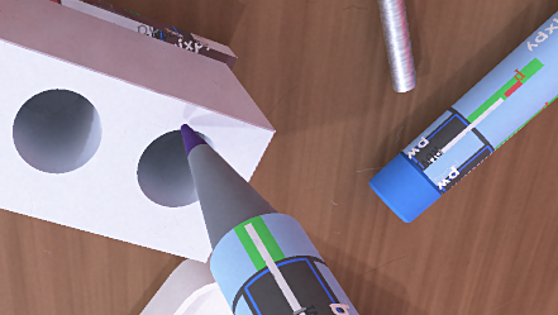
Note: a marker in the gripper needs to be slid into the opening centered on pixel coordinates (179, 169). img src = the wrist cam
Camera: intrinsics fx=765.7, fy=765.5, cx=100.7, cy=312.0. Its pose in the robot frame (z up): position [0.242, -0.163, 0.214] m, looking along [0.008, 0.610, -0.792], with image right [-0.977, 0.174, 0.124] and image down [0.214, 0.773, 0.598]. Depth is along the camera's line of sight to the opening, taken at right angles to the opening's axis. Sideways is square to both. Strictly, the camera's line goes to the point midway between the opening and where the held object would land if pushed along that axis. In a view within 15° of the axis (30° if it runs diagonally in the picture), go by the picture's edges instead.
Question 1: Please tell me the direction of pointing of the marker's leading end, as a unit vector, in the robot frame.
[0.12, -0.24, -0.96]

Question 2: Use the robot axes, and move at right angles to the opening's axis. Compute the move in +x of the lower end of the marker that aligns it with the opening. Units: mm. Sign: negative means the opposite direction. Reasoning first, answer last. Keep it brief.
Move right ≈ -5.2 mm, along [-0.96, -0.29, 0.00]
Move away from the camera ≈ 9.9 mm, along [-0.29, 0.96, 0.00]
x: -5.2 × -0.96 + 9.9 × -0.29 = 2.1 mm
So: +2.1

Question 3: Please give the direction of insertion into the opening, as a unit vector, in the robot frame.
[0.00, 0.00, -1.00]

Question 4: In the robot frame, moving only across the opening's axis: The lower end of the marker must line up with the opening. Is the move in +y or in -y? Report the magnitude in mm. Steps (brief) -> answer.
Move right ≈ -5.2 mm, along [-0.96, -0.29, 0.00]
Move away from the camera ≈ 9.9 mm, along [-0.29, 0.96, 0.00]
y: -5.2 × -0.29 + 9.9 × 0.96 = 11.0 mm
So: +y, 11.0 mm

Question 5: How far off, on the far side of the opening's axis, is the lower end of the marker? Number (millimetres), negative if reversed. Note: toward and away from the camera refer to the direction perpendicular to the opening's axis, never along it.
-9.9

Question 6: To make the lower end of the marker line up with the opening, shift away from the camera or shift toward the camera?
Away

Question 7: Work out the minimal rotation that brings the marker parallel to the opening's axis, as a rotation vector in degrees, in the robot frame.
[14, 7, 0]

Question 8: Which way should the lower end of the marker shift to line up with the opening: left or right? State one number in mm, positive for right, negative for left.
-5.2

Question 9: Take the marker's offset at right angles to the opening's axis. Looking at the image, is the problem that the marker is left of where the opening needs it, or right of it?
It's right of it.

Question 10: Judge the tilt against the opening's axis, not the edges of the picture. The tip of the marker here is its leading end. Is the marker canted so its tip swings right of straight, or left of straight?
Left

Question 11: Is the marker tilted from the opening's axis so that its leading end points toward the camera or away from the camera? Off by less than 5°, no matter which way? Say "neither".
Toward
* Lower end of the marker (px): [184, 127]
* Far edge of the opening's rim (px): [195, 202]
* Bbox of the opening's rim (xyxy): [136, 129, 220, 207]
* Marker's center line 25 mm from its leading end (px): [226, 200]
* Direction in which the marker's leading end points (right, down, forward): [-0.28, -0.74, 0.62]
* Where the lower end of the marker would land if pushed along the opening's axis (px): [182, 124]
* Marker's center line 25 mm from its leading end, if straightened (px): [211, 179]
